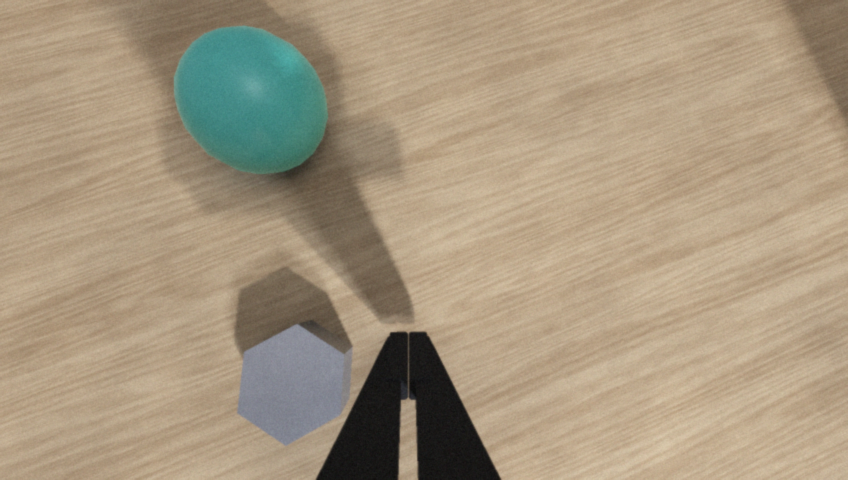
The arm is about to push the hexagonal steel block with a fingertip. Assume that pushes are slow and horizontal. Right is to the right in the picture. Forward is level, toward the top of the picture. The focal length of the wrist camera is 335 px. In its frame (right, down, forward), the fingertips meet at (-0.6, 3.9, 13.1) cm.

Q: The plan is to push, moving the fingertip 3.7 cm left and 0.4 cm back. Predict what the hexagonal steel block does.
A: It slides, and turns counterclockwise by about 20° (seen from above).

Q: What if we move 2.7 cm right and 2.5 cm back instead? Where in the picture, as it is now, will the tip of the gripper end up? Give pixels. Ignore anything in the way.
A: (478, 406)
